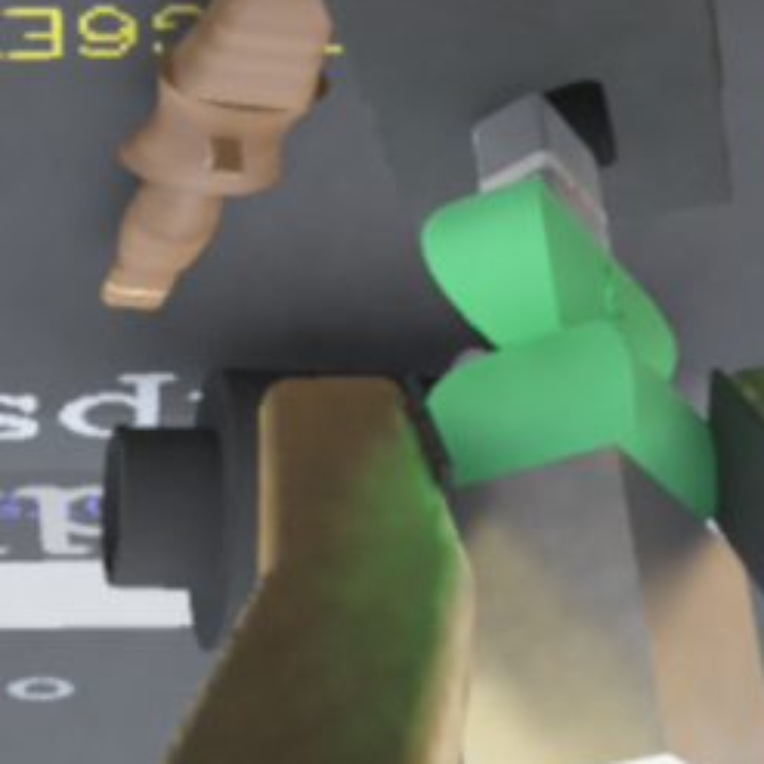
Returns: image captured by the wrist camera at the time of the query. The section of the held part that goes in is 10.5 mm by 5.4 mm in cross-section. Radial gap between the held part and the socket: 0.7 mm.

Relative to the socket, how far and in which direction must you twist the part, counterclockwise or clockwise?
Twist it 14° clockwise.

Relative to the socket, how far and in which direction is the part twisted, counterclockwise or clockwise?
It's twisted 14° counterclockwise.

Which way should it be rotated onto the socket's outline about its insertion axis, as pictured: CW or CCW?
CW

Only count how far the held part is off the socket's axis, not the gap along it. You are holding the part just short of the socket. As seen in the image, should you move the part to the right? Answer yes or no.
Yes

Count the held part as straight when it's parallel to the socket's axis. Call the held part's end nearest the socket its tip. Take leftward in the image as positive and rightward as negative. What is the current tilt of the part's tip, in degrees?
3°

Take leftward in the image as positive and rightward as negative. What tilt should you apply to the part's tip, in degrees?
-3°

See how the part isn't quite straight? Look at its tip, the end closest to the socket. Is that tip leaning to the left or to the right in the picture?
Left

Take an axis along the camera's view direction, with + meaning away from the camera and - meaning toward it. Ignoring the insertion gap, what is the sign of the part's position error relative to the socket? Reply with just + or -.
-

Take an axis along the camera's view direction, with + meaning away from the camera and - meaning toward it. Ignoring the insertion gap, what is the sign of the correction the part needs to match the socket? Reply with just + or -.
+

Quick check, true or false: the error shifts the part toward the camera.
True
